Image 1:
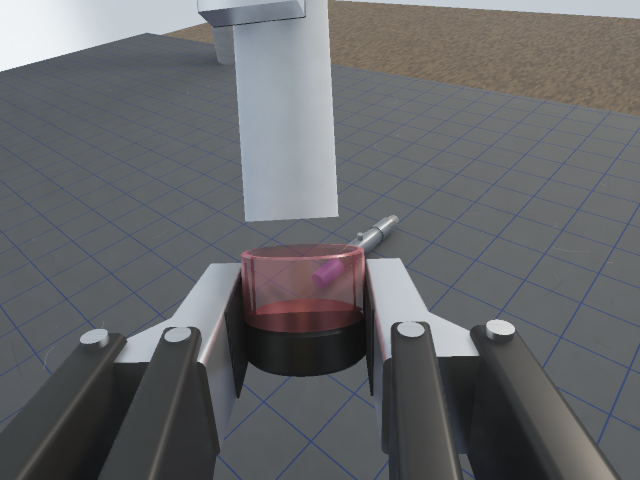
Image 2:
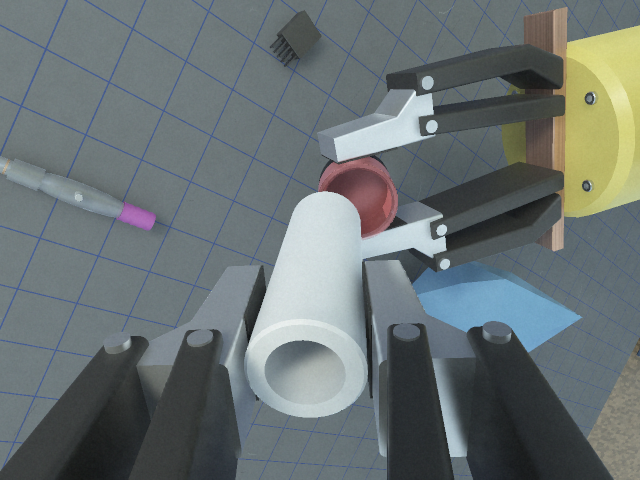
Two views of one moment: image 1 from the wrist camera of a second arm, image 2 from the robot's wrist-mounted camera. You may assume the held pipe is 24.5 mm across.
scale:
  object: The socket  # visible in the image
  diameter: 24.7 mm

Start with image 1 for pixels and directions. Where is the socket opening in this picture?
(302, 250)

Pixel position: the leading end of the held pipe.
(292, 219)

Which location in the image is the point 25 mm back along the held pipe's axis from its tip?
(286, 123)

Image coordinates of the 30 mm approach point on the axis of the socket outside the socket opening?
(297, 121)

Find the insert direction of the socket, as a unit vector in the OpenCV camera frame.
[0.04, 0.99, 0.10]

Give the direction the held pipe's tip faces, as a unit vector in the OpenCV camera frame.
[0.05, 1.00, 0.06]

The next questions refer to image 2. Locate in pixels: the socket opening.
(357, 203)

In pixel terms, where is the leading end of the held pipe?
(325, 224)

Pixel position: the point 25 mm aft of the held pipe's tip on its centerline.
(321, 256)

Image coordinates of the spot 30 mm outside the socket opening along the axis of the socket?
(362, 235)

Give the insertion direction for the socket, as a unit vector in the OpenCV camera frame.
[0.04, -0.39, 0.92]

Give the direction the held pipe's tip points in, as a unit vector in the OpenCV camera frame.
[0.08, -0.41, 0.91]

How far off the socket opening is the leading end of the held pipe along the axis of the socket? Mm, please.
7 mm

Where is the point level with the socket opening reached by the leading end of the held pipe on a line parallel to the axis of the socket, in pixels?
(325, 218)

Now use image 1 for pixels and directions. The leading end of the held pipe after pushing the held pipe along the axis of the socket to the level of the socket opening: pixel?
(293, 245)

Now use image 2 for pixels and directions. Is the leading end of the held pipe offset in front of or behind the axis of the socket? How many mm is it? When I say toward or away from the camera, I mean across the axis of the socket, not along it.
5 mm behind

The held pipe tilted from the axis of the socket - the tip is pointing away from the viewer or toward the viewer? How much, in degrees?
1 degree toward
